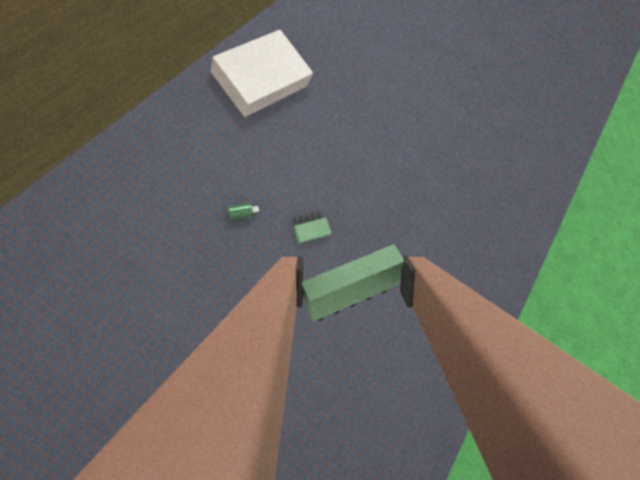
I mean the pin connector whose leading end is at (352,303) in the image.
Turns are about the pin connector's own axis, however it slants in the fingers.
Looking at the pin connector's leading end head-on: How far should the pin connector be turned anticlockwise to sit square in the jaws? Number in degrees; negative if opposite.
23.5
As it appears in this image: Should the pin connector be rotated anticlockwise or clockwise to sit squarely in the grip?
clockwise
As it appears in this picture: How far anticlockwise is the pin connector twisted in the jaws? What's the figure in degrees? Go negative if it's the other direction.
23.5
